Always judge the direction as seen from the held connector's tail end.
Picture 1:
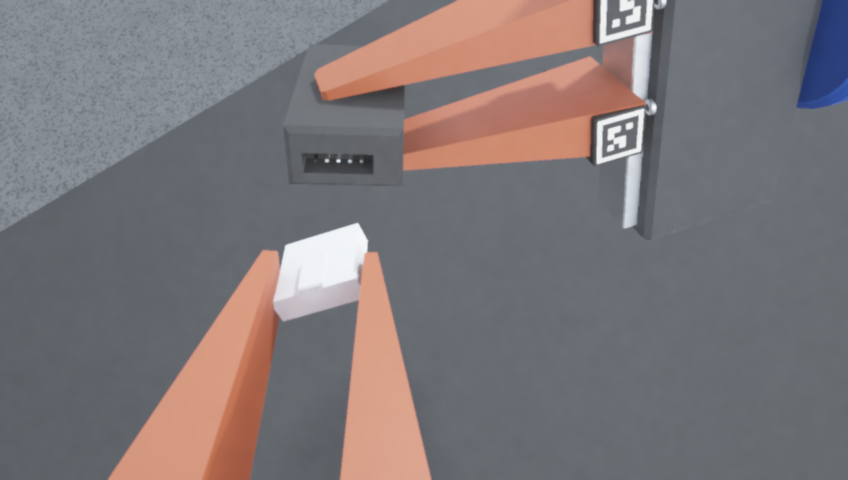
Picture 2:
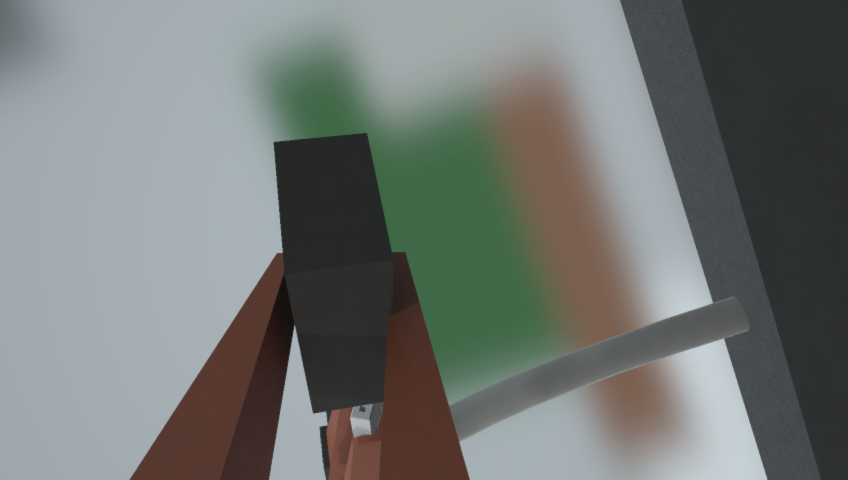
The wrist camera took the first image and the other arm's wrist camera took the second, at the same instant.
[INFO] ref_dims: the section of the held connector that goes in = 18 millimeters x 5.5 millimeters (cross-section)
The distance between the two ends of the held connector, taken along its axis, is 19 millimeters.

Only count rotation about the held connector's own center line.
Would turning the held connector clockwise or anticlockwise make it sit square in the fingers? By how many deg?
22 degrees clockwise

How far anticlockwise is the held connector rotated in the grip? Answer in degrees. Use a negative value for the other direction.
22

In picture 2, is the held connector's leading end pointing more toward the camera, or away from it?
toward
